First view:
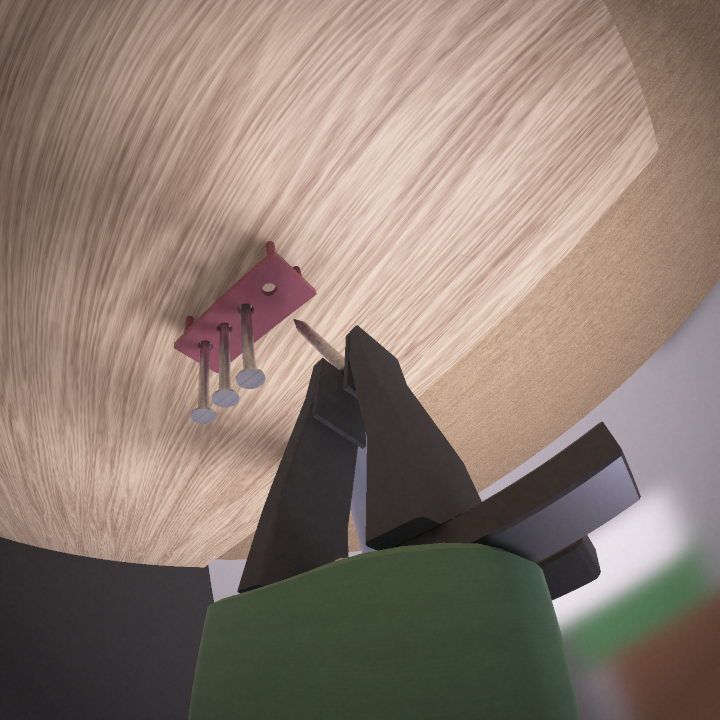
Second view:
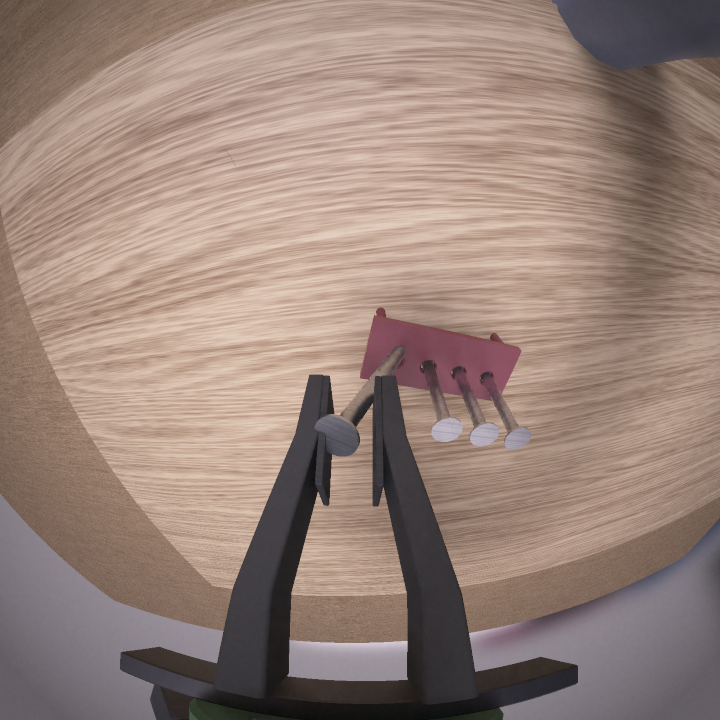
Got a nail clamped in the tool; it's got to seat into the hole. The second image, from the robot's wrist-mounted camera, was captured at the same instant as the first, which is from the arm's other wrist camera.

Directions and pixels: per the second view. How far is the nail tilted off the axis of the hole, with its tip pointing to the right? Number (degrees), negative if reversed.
+18
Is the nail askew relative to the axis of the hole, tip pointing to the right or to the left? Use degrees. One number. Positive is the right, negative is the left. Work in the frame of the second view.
+18
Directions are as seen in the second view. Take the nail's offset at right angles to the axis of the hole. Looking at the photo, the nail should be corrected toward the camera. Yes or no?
No
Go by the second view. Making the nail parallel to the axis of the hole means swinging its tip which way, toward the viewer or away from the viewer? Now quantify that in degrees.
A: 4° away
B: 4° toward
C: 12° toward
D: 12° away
C
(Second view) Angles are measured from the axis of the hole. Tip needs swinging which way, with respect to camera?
Toward the camera.
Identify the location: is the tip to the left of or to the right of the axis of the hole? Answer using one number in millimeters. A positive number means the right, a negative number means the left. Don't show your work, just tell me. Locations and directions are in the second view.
+5
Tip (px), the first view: (294, 319)
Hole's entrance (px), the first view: (269, 290)
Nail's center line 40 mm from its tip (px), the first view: (336, 359)
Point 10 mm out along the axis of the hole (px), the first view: (270, 301)
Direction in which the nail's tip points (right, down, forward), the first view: [-0.58, -0.50, 0.65]
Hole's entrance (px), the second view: (396, 361)
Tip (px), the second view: (403, 346)
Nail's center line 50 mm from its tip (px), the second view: (365, 397)
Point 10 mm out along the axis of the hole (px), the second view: (398, 372)
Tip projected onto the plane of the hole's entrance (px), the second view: (400, 333)
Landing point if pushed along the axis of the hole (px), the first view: (290, 304)
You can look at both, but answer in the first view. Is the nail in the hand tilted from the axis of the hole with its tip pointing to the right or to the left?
Left
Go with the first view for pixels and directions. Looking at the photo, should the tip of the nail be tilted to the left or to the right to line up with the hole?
To the right.
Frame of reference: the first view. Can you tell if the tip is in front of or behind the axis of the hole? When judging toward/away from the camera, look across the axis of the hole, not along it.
Behind
